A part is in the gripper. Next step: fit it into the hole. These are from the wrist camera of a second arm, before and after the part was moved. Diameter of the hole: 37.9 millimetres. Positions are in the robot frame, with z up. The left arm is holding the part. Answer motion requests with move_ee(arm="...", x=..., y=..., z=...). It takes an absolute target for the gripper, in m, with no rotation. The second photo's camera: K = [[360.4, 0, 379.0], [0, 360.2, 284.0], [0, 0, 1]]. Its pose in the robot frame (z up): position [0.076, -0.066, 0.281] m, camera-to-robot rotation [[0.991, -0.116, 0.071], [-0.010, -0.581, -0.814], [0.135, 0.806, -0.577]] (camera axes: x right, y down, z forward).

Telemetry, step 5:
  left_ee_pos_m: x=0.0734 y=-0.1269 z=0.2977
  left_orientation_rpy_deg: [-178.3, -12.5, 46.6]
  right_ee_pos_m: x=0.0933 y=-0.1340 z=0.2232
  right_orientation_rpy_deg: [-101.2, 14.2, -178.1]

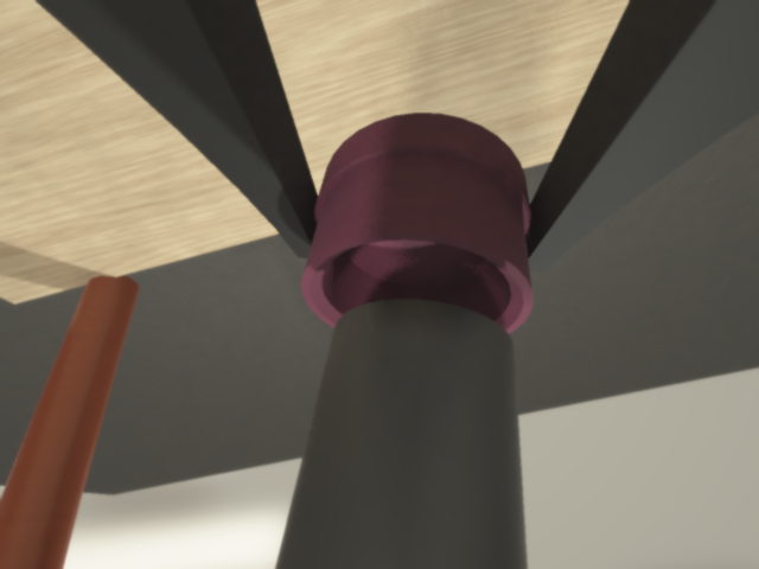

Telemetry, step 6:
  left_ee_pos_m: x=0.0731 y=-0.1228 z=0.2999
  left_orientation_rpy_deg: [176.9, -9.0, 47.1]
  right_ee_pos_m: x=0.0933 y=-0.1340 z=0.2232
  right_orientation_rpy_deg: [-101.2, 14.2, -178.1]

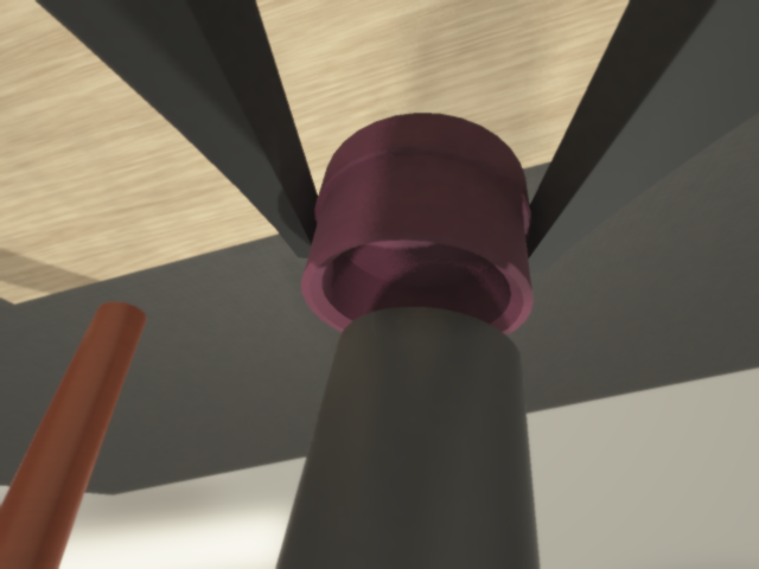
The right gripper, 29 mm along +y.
move_ee(arm="right", x=0.0933, y=-0.1050, z=0.2232)
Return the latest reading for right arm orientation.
[-101.2, 14.2, -178.1]
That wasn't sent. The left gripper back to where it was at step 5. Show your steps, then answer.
Now at x=0.0731 y=-0.1228 z=0.2999
Move by x=0.0003 y=-0.0041 z=-0.0022
x: 0.0731 + 0.0003 = 0.0734
y: -0.1228 - 0.0041 = -0.1269
z: 0.2999 - 0.0022 = 0.2977
Final answer: move_ee(arm="left", x=0.0734, y=-0.1269, z=0.2977)
